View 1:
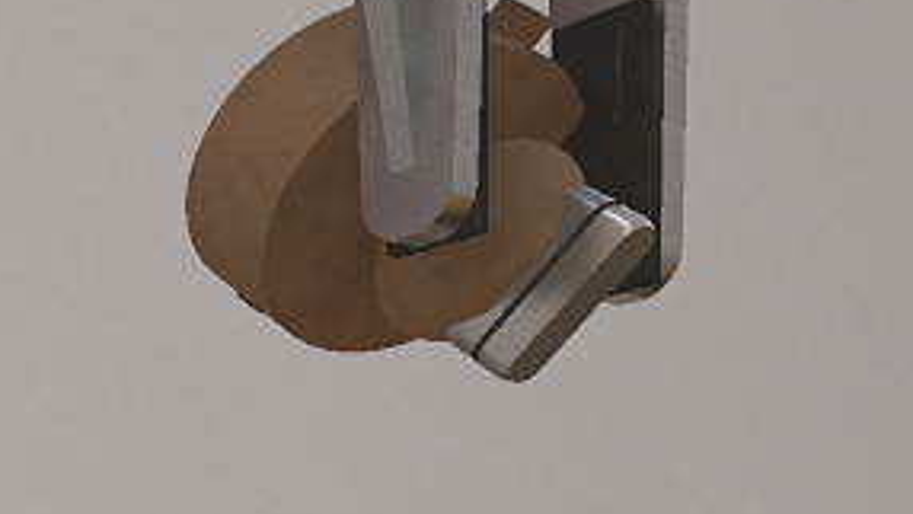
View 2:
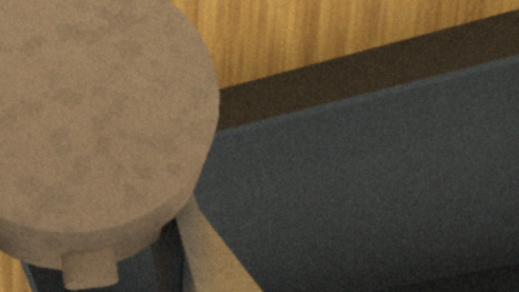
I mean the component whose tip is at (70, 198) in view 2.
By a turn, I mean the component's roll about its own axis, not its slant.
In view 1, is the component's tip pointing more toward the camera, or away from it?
Toward
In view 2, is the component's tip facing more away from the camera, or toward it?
Away
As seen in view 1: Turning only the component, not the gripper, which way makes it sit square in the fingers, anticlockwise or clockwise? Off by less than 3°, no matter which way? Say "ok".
Anticlockwise
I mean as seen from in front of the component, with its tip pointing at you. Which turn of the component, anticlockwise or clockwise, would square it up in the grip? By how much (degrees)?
Anticlockwise, 6.7°
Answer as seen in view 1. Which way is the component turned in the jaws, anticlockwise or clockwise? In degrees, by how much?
Clockwise, 6.7°
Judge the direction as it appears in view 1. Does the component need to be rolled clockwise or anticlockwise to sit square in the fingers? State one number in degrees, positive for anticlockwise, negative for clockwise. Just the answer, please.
6.7
